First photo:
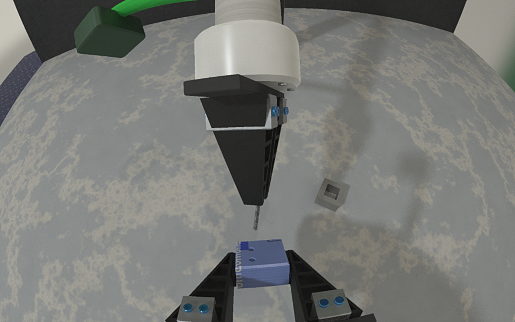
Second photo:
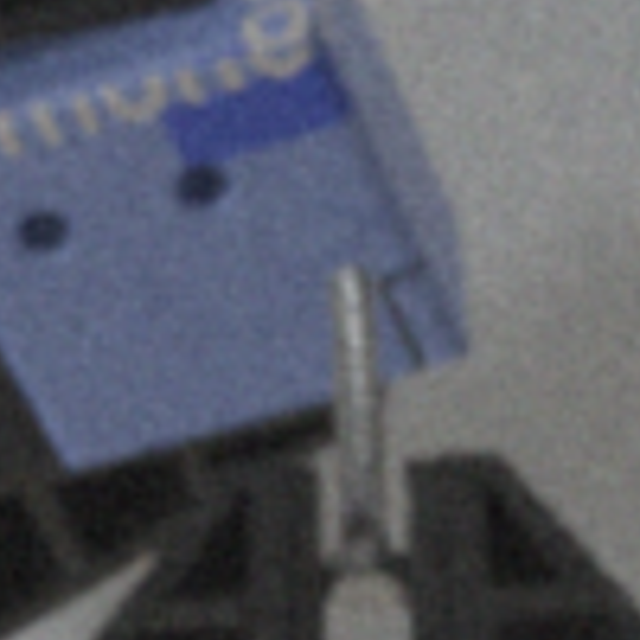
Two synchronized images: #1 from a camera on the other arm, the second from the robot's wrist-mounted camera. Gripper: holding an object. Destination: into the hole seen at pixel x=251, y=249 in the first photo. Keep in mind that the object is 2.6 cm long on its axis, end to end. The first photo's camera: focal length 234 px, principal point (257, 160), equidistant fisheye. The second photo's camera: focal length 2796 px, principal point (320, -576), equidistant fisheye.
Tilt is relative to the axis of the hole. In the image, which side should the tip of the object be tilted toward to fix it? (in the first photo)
Right
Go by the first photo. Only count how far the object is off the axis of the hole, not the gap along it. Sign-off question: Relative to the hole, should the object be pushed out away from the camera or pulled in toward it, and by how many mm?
In toward the camera, 9.2 mm
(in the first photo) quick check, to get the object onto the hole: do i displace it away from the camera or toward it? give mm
toward the camera, 9.2 mm
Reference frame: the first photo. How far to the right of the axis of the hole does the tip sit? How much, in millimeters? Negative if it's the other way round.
+3.3
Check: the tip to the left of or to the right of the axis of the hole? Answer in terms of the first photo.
Right
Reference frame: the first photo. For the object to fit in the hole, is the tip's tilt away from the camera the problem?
Yes
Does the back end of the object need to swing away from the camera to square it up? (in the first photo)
Yes
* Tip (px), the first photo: (255, 229)
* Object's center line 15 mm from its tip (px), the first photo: (257, 210)
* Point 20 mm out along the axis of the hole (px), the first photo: (249, 223)
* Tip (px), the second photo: (352, 280)
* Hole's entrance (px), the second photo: (203, 188)
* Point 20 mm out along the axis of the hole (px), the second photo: (199, 378)
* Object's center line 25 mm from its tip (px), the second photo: (366, 588)
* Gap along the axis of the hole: 10.1 mm
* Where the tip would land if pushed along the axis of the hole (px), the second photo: (347, 188)
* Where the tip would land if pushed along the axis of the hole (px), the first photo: (255, 241)
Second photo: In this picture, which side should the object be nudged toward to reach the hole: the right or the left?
It should be nudged toward the left.
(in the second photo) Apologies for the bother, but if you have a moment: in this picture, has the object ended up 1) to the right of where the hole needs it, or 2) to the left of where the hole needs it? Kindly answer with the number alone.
1
